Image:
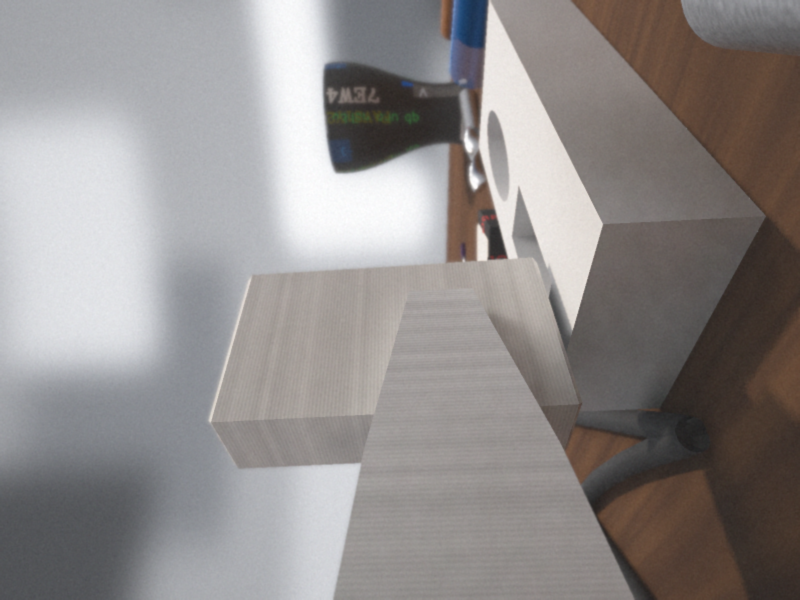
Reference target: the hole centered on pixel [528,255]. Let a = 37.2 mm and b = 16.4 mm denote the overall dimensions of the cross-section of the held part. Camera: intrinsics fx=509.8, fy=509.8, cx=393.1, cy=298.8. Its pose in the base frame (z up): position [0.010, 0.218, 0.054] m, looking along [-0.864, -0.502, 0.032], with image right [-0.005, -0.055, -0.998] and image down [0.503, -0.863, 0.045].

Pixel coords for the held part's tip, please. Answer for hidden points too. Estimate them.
(551, 348)

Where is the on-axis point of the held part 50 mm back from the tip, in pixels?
(304, 361)

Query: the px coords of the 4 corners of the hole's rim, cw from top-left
(518, 184), (551, 282), (539, 336), (511, 236)

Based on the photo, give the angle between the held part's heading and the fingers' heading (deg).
90°

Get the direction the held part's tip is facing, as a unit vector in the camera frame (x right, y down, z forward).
[1.00, -0.06, -0.04]

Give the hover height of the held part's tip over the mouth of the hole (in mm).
2 mm

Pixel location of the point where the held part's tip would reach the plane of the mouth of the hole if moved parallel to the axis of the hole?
(561, 347)

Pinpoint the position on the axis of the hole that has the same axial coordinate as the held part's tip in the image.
(520, 256)

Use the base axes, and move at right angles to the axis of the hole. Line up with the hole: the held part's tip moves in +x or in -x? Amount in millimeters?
-x, 31 mm

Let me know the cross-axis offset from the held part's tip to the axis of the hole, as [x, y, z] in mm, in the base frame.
[-31.3, 5.5, 0.0]

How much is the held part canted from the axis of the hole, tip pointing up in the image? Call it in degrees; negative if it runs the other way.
1

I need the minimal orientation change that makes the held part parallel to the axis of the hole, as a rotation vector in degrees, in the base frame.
[-1, 0, 0]

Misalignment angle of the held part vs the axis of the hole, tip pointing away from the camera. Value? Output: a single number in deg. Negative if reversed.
-1

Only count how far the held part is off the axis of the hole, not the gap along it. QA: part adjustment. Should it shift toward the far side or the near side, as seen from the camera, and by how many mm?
Far side, 24 mm

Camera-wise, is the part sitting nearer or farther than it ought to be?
nearer

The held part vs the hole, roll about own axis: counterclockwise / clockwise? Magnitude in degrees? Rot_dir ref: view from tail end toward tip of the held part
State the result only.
0°
